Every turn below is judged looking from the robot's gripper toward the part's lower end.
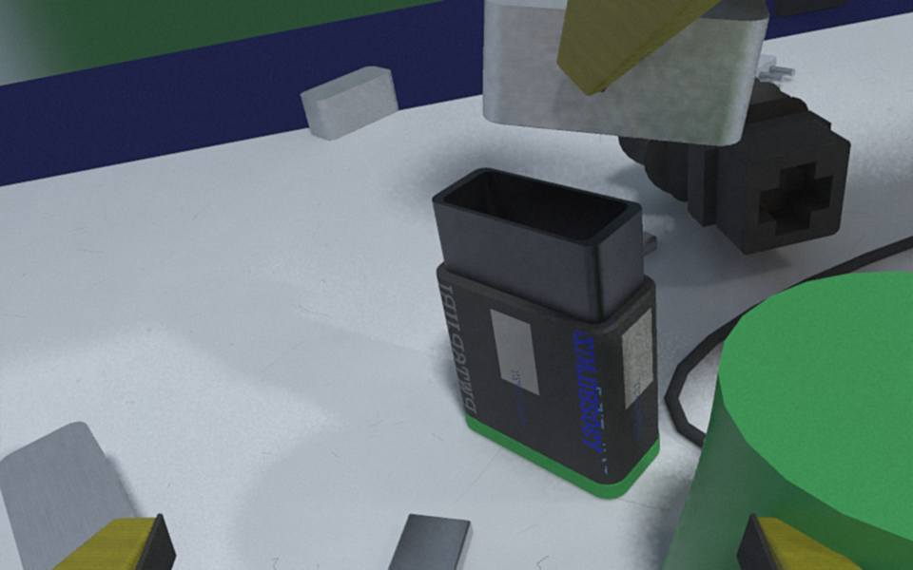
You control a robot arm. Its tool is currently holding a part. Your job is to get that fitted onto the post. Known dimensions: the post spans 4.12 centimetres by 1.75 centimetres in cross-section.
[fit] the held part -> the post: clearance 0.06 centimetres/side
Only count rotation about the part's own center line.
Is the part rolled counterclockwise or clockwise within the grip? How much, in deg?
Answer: 25 deg counterclockwise

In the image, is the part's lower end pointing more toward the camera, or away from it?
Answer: away
